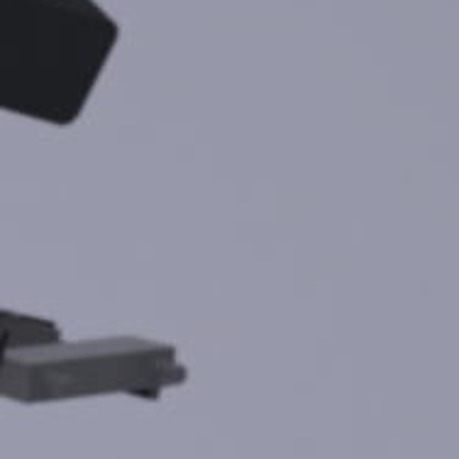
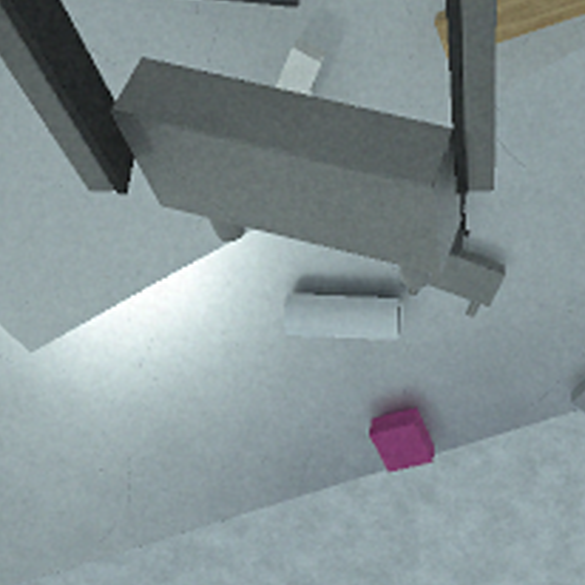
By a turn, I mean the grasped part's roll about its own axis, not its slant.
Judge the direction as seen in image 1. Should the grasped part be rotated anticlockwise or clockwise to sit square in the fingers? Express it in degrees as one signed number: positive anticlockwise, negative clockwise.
-16
